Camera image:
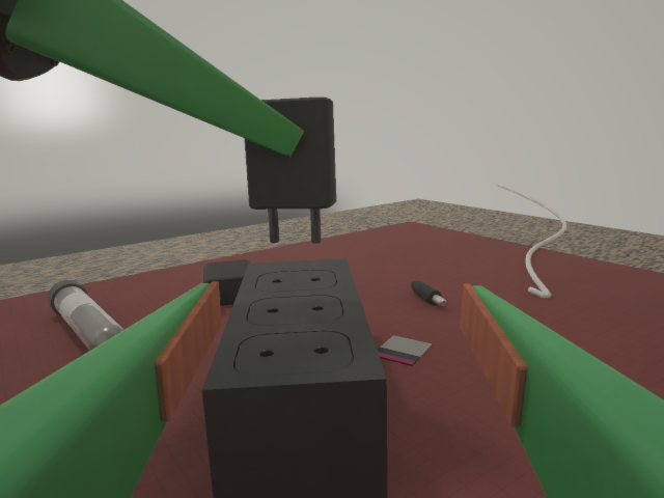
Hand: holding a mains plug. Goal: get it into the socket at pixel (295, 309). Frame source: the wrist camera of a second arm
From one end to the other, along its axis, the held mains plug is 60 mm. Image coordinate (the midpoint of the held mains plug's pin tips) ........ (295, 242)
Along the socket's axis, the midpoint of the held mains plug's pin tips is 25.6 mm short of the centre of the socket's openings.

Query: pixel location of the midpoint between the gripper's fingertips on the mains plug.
(297, 143)
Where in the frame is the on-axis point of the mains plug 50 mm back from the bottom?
(289, 125)
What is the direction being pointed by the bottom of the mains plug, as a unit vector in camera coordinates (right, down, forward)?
[0.04, 0.98, 0.20]
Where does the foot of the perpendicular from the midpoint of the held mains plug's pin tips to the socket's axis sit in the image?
(292, 250)
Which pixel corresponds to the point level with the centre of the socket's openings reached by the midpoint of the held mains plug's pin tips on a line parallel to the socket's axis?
(298, 297)
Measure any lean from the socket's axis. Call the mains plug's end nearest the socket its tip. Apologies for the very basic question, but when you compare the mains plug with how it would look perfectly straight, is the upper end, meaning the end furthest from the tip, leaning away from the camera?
Yes
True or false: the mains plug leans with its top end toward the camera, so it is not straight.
False
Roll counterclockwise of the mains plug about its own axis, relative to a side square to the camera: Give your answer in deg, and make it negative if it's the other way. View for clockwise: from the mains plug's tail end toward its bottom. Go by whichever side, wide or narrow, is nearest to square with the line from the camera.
-16
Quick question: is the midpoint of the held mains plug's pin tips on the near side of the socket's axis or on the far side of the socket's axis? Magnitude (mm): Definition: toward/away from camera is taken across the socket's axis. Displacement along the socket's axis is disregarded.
Far side, 14 mm
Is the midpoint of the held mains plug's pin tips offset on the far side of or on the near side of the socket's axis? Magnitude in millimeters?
Far side, 14 mm
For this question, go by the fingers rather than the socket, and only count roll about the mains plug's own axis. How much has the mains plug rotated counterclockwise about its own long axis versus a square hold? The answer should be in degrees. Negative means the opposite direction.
-15
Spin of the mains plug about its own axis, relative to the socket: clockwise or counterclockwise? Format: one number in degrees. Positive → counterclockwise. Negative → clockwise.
-15
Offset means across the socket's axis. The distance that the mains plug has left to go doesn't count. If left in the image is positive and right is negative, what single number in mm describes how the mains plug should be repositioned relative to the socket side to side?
+1 mm
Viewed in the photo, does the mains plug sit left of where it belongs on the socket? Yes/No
No
